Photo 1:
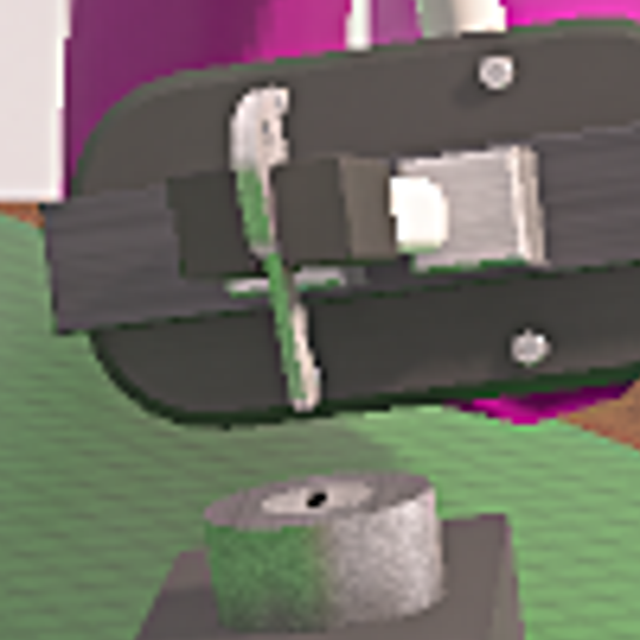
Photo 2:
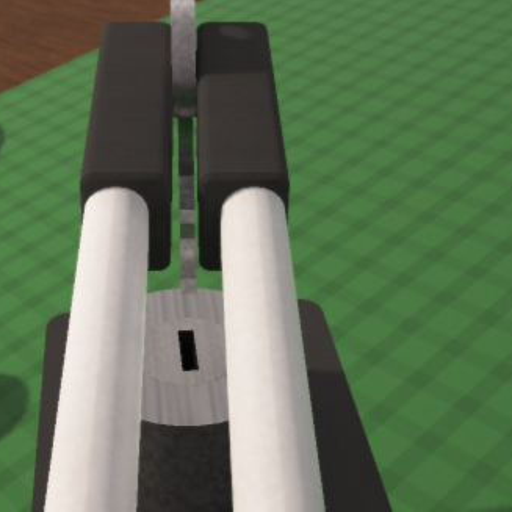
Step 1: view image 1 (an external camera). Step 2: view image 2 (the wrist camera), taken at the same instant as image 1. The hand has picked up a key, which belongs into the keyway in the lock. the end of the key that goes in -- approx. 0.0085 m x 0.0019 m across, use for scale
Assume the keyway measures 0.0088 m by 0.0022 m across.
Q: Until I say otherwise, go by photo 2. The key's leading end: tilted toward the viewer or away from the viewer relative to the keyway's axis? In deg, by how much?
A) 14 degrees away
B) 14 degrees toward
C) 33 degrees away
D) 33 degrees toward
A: B

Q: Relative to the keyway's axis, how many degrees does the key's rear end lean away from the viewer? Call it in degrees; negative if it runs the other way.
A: 14

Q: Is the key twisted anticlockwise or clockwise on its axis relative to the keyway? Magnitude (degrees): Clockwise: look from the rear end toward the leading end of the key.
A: Clockwise, 5 degrees

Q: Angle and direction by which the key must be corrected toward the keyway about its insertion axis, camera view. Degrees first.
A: 5° counterclockwise

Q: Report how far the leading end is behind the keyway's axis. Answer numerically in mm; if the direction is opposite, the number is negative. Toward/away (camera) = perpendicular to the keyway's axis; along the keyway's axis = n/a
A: -3.5

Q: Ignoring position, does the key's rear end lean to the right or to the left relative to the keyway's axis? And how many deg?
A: 0 degrees
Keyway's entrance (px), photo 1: [317, 498]
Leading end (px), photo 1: [307, 405]
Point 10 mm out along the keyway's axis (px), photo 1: [306, 423]
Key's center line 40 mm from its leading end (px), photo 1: [252, 118]
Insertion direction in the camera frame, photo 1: [0.14, 0.96, 0.22]
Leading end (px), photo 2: [188, 290]
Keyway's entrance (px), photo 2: [188, 350]
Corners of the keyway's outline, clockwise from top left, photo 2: [177, 331], [193, 330], [199, 370], [182, 371]
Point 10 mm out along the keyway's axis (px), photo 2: [187, 286]
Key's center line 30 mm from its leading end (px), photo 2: [184, 63]
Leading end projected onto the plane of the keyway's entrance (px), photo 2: [190, 366]
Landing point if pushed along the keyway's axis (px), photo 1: [319, 492]
